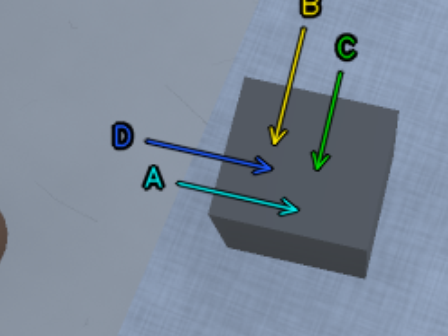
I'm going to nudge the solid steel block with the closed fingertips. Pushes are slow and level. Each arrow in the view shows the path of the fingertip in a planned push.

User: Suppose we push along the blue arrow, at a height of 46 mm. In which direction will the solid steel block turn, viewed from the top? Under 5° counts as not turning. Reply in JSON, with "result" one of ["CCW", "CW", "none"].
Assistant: {"result": "none"}
